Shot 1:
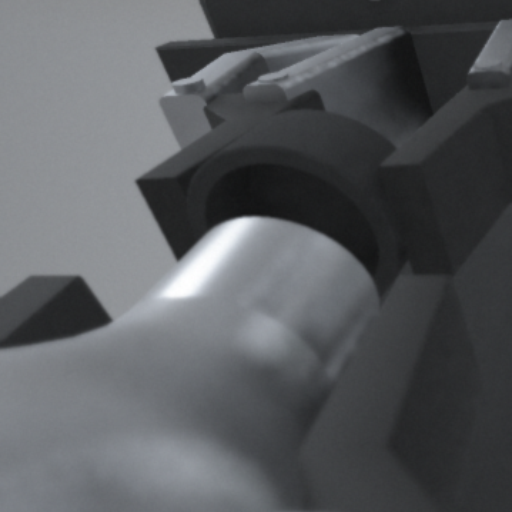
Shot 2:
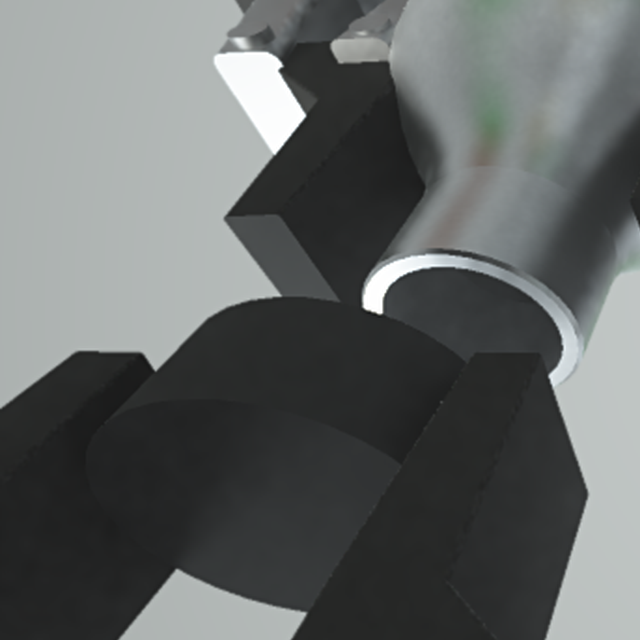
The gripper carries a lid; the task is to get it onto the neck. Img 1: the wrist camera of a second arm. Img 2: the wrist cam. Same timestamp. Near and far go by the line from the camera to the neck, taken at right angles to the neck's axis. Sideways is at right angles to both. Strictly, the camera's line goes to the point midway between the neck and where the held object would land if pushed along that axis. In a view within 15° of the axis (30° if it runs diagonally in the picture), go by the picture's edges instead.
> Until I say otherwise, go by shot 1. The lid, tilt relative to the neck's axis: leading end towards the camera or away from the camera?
Towards
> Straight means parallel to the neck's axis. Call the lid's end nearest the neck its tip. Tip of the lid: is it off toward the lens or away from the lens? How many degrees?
Toward the lens, 3°
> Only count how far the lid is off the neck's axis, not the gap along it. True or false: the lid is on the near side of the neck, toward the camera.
False
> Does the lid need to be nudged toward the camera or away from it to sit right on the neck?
Toward it
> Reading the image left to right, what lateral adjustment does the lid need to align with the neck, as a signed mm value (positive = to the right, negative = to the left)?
+3.2 mm
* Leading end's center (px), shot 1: (293, 237)
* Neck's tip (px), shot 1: (291, 285)
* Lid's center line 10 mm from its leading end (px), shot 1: (329, 201)
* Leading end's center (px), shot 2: (357, 412)
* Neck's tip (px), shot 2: (474, 330)
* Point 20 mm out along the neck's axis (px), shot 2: (382, 502)
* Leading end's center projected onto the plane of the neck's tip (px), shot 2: (411, 324)
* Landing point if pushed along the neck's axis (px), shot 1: (247, 293)
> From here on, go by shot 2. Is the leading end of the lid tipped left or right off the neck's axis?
Right
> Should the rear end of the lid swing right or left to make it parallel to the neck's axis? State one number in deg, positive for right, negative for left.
3
